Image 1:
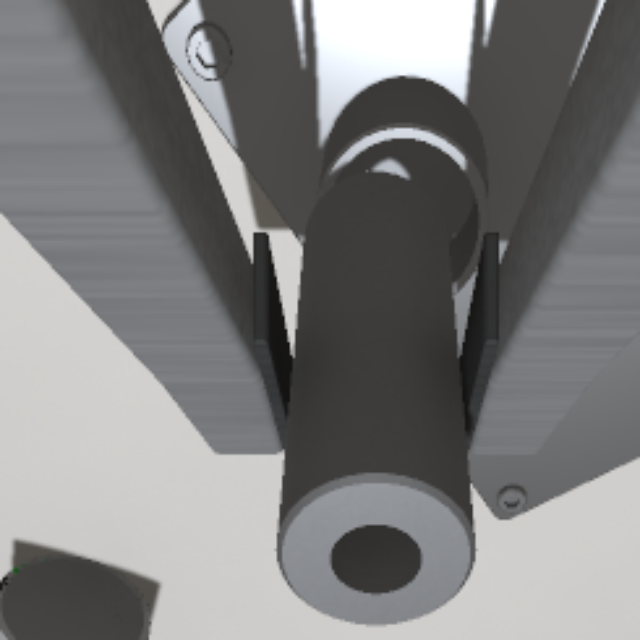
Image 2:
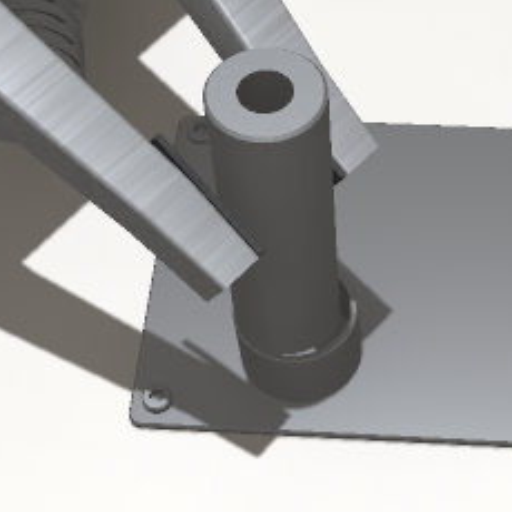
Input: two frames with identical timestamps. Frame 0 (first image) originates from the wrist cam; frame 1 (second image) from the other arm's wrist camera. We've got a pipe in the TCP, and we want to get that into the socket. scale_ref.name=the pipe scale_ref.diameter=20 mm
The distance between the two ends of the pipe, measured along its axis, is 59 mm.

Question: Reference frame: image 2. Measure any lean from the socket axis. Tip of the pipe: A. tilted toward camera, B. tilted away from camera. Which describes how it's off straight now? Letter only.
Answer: A
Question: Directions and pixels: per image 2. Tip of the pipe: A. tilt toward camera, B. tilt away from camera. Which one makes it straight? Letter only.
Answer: B
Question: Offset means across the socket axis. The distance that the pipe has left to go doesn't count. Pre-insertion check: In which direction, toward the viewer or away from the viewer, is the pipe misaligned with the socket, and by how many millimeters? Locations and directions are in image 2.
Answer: Toward the viewer, 3.2 mm
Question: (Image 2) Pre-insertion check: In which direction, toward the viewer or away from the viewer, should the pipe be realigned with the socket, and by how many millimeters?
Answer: Away from the viewer, 3.2 mm
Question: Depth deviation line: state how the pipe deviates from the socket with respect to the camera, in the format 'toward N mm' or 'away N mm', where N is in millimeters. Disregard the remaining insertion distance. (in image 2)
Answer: toward 3.2 mm
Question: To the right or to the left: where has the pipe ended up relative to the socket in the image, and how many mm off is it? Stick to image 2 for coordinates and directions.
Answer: To the left, 1.6 mm
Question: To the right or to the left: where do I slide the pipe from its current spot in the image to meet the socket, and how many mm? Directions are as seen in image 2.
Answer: To the right, 1.6 mm
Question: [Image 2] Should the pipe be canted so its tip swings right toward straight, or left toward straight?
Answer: Right
